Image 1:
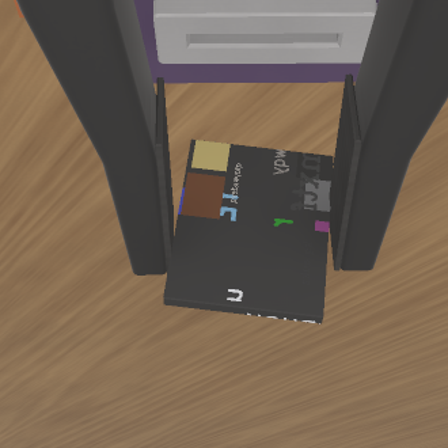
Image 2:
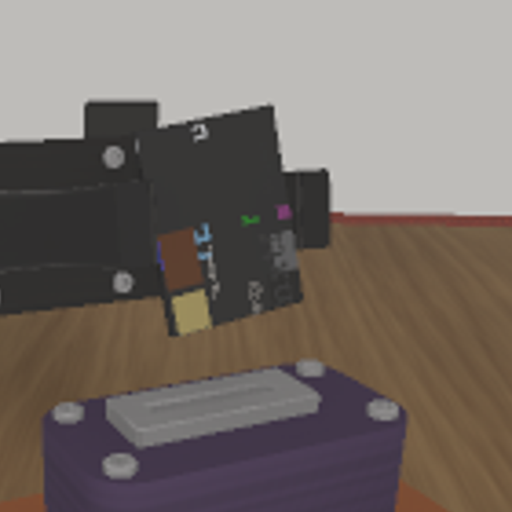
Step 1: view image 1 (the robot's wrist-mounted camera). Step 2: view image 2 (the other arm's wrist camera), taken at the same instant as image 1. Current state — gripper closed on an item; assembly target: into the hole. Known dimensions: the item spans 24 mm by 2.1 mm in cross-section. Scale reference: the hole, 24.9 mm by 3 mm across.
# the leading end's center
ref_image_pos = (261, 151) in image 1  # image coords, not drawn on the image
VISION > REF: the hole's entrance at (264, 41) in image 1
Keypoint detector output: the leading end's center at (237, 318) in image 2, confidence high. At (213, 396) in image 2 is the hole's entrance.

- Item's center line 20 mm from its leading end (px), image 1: (250, 246)
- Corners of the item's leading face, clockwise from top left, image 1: (191, 138), (333, 155), (331, 163), (191, 146)
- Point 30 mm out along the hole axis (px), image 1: (268, 203)
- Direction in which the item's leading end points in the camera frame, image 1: [0.11, -0.81, 0.58]
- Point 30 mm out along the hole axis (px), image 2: (220, 228)
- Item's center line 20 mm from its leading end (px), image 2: (216, 196)
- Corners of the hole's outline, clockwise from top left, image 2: (146, 404), (268, 381), (277, 387), (154, 411)
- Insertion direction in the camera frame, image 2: [0.00, 0.91, 0.40]
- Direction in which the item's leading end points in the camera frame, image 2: [0.20, 0.95, 0.24]
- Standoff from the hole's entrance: 16.8 mm
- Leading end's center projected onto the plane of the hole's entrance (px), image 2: (232, 412)
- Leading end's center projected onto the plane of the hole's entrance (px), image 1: (259, 65)
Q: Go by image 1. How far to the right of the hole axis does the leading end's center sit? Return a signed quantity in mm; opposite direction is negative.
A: -0.8
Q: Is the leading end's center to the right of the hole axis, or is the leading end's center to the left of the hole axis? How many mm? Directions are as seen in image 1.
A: Left, 0.8 mm
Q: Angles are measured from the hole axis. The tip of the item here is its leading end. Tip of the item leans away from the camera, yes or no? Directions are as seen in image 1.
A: Yes
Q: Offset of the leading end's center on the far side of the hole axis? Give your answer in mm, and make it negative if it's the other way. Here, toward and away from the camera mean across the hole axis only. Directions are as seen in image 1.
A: 7.5
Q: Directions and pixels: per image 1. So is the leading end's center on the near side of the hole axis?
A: No
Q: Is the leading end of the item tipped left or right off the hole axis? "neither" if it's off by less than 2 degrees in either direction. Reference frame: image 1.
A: Right
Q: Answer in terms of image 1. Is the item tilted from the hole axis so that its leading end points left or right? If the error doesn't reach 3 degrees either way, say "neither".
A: Right
